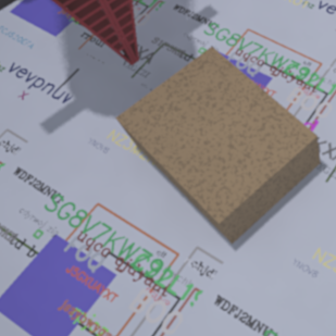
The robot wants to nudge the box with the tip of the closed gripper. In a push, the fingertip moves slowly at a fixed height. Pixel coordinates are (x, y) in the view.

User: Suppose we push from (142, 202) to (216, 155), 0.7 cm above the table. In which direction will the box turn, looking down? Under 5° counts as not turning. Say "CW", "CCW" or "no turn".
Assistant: no turn
